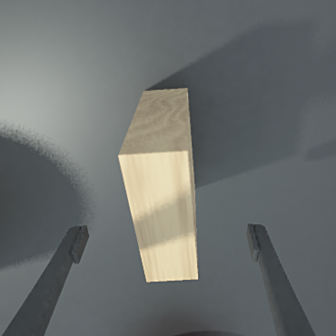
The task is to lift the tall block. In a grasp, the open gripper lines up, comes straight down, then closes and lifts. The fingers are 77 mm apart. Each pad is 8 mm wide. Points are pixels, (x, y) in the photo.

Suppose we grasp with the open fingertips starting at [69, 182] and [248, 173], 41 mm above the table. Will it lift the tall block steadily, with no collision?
Yes.
